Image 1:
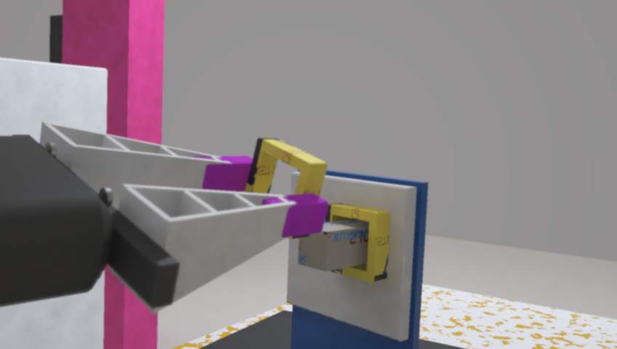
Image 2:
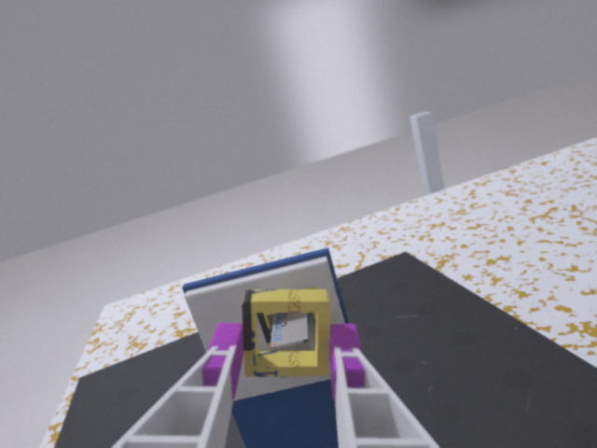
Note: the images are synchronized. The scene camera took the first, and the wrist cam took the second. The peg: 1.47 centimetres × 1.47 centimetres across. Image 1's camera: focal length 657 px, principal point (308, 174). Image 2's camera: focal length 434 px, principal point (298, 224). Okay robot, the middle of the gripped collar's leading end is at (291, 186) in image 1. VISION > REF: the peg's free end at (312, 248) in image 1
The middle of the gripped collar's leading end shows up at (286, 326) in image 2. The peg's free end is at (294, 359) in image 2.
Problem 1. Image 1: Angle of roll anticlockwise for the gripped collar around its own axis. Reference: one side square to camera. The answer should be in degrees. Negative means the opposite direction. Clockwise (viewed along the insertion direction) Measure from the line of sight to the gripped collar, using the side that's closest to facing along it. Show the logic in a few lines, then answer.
Across its leading end, its midline runs from (282, 222) to (301, 149)
Square to the camera, that would run from (293, 225) to (289, 147)
So it's rolled about 24° clockwise
=> -24

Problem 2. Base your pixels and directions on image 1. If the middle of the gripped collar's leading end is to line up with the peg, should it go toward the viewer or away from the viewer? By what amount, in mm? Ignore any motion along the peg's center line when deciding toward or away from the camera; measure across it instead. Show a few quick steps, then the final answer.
Image 1: leading end at (291, 186), peg at (312, 248)
Image 2: leading end at (286, 326), peg at (294, 359)
Let g be the gap along the axis, d the offset away from image 1's camera, and s the offset downward in image 1
s ≈ -22.8 mm
In image 1 it looks 3.7 mm out along the axis: 0.72 g + 0.7 d + 0.05 s = 3.7
In image 2 it looks -2.7 mm across the axis (right is positive): -0.88 d + 0.48 s = -2.7
Solving: g = 15.8 mm, d = -9.4 mm
=> away, 9.4 mm

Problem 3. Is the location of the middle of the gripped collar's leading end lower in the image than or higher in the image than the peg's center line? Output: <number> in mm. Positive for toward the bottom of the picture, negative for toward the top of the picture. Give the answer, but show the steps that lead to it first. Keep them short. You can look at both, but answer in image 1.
Leading end at (291, 186), peg at (312, 248)
Gap along the axis ≈ 15.8 mm
Pushed straight on, it lands at (323, 184)
Its miss has a component of 62.0 px toward the top of the picture
Scale that way ≈ 2.72 px/mm
Offset = 62.0 / 2.72 = 22.8 mm
=> -22.8

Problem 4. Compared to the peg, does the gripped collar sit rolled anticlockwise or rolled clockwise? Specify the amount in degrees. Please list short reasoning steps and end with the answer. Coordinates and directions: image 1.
Across its leading end, its midline runs from (282, 222) to (301, 149)
Matched to the peg, that would run from (289, 225) to (293, 147)
So it's rolled about 16° clockwise
=> clockwise, 16°
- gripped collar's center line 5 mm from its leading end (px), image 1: (281, 187)
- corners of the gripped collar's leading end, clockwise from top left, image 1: (275, 137), (328, 163), (308, 238), (258, 207)
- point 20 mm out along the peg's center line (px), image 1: (271, 254)
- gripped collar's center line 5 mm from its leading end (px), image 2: (286, 334)
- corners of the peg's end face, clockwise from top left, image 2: (270, 347), (307, 338), (317, 370), (281, 378)
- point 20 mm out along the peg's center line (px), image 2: (293, 395)
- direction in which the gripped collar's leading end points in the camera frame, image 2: [-0.02, -0.31, 0.95]
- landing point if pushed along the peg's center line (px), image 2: (287, 302)

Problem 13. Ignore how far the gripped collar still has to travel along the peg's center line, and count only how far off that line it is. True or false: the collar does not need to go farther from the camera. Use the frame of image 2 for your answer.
False

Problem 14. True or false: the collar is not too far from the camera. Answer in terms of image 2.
True
